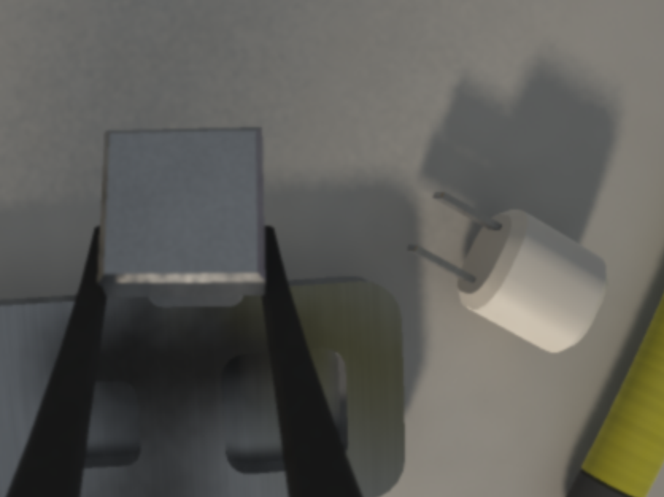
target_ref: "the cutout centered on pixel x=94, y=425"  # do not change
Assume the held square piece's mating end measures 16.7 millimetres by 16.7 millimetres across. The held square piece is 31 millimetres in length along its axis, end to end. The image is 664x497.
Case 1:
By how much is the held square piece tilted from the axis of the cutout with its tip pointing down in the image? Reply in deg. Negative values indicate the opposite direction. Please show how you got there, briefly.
Tip at (196, 260)
30 mm back along its center line: (182, 203)
If it were straight, that would be at (201, 276)
The difference has a component of 71.6 px up in the image
At about 7.03 px/mm, that's 71.6 / 7.03 = 10.2 mm
Its tail end leans asin(10.2 / 30) = 20° that way, so its tip points down in the image
Answer: +20
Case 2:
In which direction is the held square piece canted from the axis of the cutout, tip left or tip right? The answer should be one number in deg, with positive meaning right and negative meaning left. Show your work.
Tip at (196, 260)
30 mm back along its center line: (182, 203)
If it were straight, that would be at (201, 276)
The difference has a component of 19.5 px left
At about 7.04 px/mm, that's 19.5 / 7.04 = 2.8 mm
Its tail end leans asin(2.8 / 30) = 5° that way, so its tip points right
Answer: +5
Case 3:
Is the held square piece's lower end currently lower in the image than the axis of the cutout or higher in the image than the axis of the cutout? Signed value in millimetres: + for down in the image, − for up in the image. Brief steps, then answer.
Tip at (196, 260), cutout at (94, 425)
Gap along the axis ≈ 26.6 mm
Pushed straight in, it lands at (192, 251)
Its miss has a component of 174.6 px up in the image
Scale that way ≈ 4.72 px/mm
Offset = 174.6 / 4.72 = 37.0 mm
Answer: -37.0
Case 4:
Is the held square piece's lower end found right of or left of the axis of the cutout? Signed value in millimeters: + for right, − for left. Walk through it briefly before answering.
Tip at (196, 260), cutout at (94, 425)
Gap along the axis ≈ 26.6 mm
Pushed straight in, it lands at (192, 251)
Its miss has a component of 100.3 px right
Scale that way ≈ 4.79 px/mm
Offset = 100.3 / 4.79 = 20.9 mm
Answer: +20.9
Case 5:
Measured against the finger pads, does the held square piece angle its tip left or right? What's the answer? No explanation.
right
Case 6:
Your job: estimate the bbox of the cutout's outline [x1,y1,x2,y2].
[45, 379, 142, 469]
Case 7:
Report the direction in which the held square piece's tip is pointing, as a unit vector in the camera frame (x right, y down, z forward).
[0.08, 0.28, 0.96]
